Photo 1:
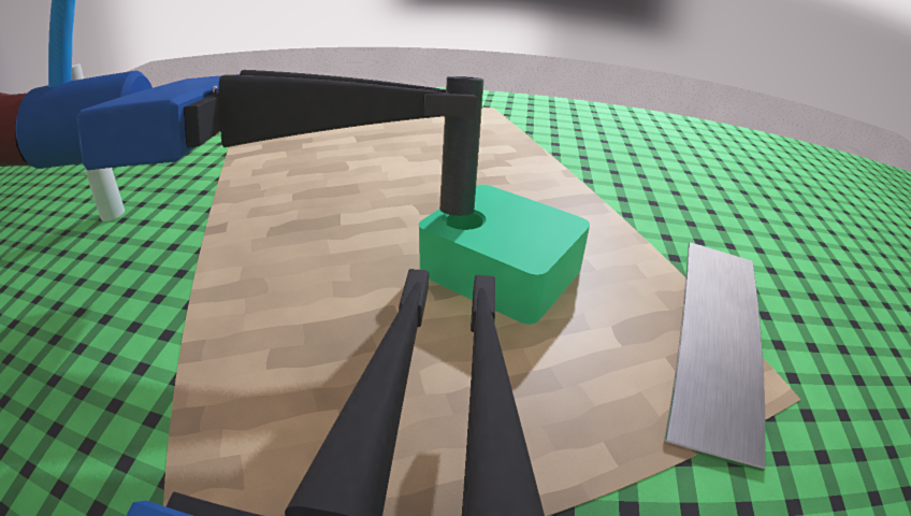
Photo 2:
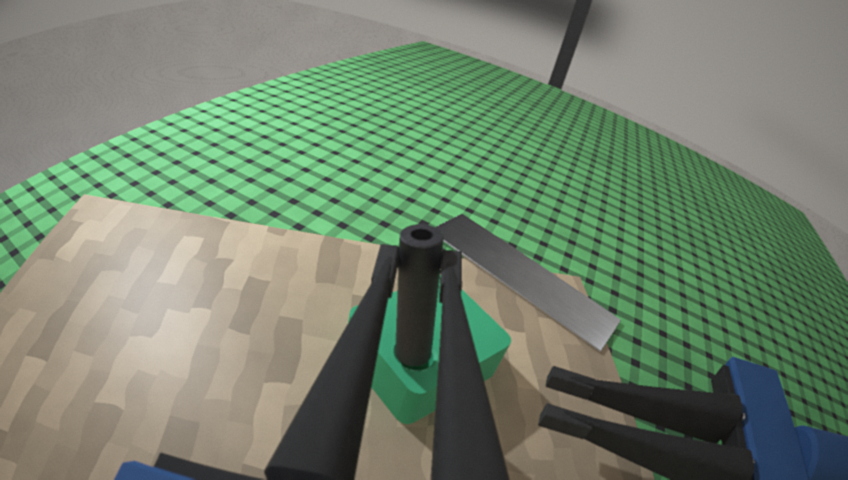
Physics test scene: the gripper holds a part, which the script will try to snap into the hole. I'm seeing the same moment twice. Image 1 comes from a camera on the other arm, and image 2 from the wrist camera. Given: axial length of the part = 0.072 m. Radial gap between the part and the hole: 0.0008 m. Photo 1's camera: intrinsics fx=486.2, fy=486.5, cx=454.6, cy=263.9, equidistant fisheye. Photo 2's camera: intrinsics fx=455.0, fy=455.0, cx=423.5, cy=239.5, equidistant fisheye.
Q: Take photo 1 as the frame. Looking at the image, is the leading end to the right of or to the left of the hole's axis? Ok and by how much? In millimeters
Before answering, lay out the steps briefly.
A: Leading end at (456, 209), hole at (464, 218)
Gap along the axis ≈ 4.8 mm
Pushed straight in, it lands at (456, 217)
Its miss has a component of 7.7 px to the left
Scale that way ≈ 1.81 px/mm
Offset = 7.7 / 1.81 = 4.3 mm
Answer: Left, 4.3 mm
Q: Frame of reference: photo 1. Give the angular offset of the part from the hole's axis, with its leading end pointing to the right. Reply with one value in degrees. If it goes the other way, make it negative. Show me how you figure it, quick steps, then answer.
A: Leading end at (456, 209)
50 mm back along its center line: (462, 119)
If it were straight, that would be at (459, 123)
The difference has a component of 2.9 px to the right
At about 1.96 px/mm, that's 2.9 / 1.96 = 1.5 mm
Its upper end leans asin(1.5 / 50) = 2° that way, so its leading end points to the left
Answer: -2
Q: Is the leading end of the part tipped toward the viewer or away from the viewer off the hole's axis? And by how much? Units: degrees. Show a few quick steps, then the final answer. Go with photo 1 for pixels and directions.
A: If it were straight, the part would be seen about 61° from end-on
It's seen about 71° from end-on
Its upper end leans 71 - 61 = 10° away from the viewer, so its leading end points toward the viewer
Answer: Toward, 10°
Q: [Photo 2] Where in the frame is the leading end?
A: (413, 352)
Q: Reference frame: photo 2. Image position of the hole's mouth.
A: (415, 353)
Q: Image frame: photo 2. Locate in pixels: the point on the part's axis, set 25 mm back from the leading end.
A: (415, 317)
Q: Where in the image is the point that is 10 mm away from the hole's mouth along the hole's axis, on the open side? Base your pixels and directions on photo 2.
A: (419, 341)
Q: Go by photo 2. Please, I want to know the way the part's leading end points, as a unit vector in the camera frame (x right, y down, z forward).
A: [-0.06, 0.85, 0.53]
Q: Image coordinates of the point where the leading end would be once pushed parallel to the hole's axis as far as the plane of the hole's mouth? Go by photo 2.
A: (411, 358)
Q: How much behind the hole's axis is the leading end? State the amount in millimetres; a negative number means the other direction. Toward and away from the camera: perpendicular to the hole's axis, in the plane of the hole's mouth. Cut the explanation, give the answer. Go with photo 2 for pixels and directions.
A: -4.2
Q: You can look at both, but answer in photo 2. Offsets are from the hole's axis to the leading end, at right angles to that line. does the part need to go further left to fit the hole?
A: no
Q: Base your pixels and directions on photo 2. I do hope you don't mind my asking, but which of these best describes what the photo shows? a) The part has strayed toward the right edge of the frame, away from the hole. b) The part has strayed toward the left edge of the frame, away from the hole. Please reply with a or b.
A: b
